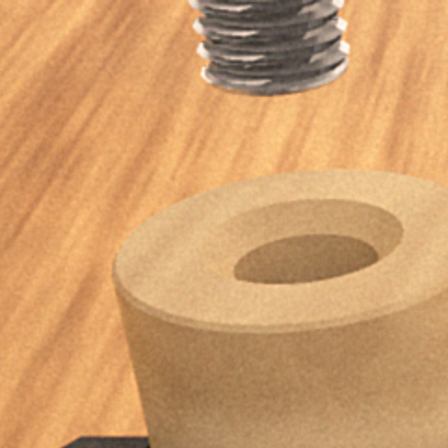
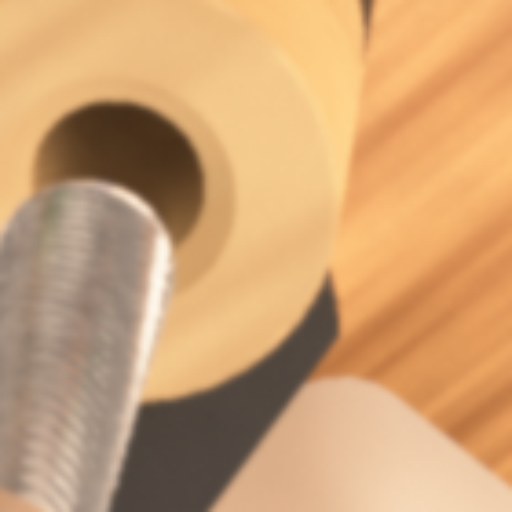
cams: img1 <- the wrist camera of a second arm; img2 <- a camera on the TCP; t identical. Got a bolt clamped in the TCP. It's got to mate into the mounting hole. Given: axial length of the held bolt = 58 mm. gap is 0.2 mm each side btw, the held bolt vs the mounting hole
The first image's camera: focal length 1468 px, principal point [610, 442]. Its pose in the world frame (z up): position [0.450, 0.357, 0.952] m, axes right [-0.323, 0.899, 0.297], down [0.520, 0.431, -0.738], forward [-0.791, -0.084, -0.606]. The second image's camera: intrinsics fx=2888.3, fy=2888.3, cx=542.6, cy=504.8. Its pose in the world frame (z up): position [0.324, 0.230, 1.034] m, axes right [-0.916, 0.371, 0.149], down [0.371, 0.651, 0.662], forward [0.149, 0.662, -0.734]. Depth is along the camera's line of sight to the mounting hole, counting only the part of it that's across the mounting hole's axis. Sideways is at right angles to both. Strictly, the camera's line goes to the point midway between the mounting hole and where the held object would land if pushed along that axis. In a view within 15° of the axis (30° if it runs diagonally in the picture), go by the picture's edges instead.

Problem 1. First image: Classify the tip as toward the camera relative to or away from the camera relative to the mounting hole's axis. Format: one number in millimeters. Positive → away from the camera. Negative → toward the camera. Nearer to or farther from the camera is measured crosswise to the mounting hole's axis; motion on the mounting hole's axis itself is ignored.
0.0
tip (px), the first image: [277, 73]
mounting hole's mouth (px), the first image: [302, 239]
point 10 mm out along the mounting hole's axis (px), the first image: [282, 105]
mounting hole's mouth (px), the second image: [114, 194]
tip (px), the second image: [87, 262]
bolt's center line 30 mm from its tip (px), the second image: [5, 475]
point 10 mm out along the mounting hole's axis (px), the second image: [92, 248]
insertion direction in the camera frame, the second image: [-0.01, -0.40, 0.91]
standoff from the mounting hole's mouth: 12.2 mm
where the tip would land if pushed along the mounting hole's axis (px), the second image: [114, 194]
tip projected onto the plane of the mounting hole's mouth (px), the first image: [302, 239]
